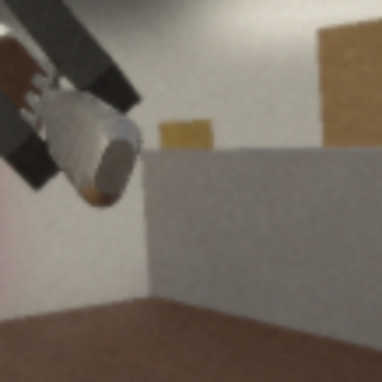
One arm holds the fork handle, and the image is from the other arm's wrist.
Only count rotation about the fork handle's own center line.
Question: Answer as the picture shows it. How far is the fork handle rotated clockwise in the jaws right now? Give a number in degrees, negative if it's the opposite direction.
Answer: -29
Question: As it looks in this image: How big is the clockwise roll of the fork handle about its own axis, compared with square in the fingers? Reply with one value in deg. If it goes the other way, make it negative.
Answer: -29
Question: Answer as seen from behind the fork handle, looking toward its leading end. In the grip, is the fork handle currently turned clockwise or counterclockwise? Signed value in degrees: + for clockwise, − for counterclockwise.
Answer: 29
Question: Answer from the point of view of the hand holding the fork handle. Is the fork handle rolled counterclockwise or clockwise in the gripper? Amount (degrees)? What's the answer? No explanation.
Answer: 29 degrees clockwise
